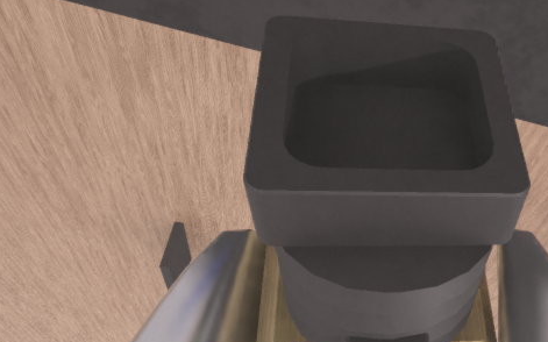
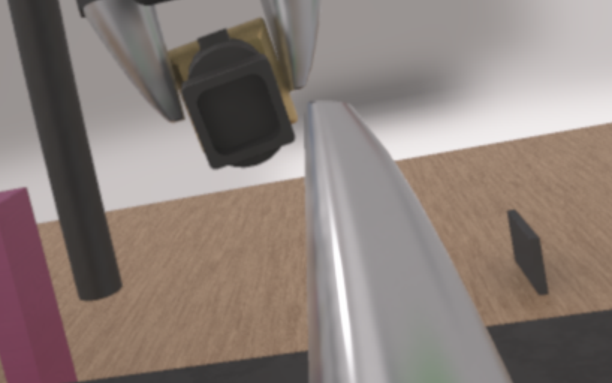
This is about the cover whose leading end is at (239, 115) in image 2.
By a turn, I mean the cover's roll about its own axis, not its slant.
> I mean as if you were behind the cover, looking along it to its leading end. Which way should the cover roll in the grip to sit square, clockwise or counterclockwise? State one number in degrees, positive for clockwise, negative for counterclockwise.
-8
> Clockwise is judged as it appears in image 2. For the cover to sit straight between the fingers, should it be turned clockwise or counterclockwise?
clockwise
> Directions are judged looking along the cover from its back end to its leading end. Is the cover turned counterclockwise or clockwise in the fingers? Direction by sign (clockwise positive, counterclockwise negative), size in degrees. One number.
+8
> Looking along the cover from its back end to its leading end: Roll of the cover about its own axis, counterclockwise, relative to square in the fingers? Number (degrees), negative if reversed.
-8
